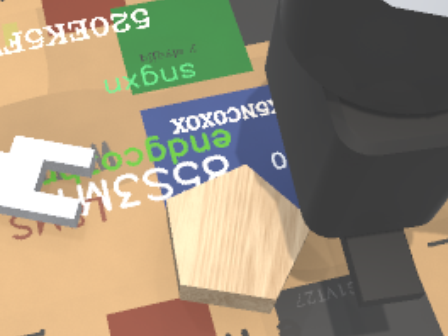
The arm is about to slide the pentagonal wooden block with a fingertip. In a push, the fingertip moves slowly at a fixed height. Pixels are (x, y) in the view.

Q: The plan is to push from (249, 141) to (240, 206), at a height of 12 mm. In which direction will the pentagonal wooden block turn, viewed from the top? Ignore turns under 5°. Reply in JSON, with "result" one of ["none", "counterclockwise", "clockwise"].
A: {"result": "none"}
